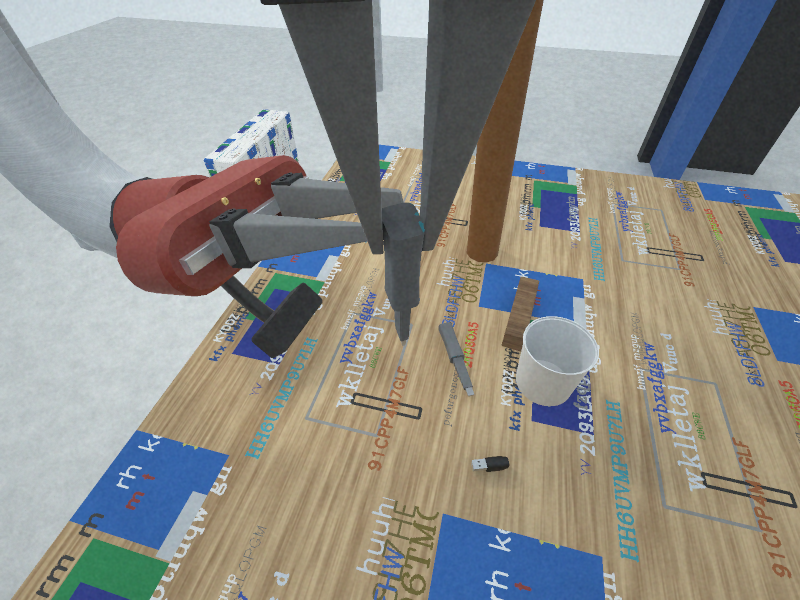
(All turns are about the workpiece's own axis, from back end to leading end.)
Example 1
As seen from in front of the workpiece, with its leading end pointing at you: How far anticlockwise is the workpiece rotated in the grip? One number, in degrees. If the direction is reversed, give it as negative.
-14
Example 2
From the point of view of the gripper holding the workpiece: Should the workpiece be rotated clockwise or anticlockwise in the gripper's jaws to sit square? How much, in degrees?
clockwise, 14 degrees
